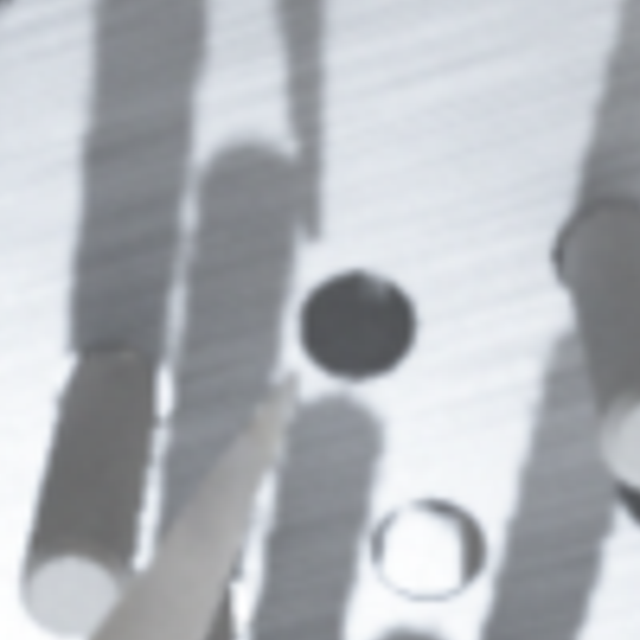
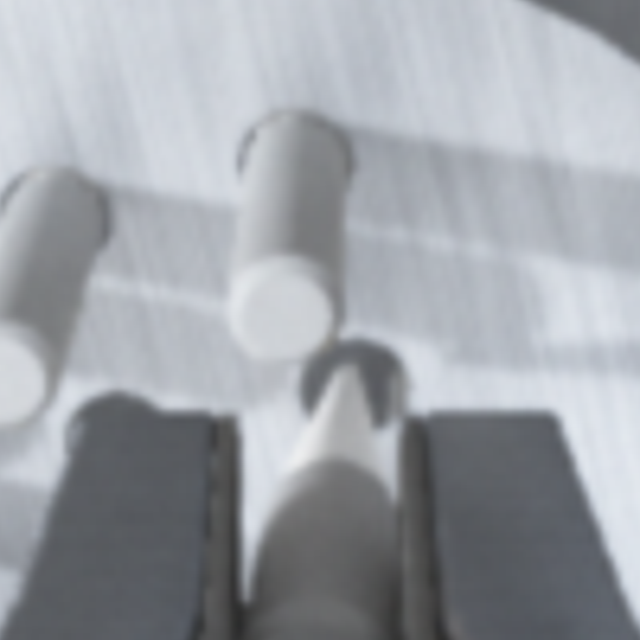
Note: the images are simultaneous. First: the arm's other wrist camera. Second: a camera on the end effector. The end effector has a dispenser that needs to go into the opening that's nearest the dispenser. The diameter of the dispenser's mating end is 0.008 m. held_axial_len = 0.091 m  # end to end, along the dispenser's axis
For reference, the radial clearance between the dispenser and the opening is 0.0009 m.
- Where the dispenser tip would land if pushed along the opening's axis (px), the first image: (296, 337)

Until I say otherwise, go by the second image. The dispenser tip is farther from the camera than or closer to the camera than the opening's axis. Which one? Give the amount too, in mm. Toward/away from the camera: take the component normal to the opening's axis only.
Closer, 4.9 mm
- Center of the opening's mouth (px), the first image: (357, 327)
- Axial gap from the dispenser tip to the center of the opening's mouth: 8.2 mm
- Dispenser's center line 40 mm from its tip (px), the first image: (158, 623)
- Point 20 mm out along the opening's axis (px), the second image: (355, 487)
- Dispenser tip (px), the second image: (348, 373)
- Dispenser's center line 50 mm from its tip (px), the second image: (333, 504)

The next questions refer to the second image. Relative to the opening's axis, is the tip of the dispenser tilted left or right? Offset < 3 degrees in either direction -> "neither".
neither
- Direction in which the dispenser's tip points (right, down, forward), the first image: [0.32, -0.43, 0.84]
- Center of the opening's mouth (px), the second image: (355, 390)

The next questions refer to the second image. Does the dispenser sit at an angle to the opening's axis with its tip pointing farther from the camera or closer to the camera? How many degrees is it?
Farther, 12 degrees

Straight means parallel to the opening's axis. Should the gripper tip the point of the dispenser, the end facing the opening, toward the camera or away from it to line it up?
Toward the camera
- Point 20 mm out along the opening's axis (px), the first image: (359, 427)
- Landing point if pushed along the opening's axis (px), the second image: (348, 337)
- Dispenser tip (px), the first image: (295, 376)

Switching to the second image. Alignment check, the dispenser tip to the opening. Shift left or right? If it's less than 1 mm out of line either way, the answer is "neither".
neither

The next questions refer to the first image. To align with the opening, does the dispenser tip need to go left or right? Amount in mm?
Right, 4.9 mm

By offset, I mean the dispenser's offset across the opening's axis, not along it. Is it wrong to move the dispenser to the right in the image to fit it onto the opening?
No
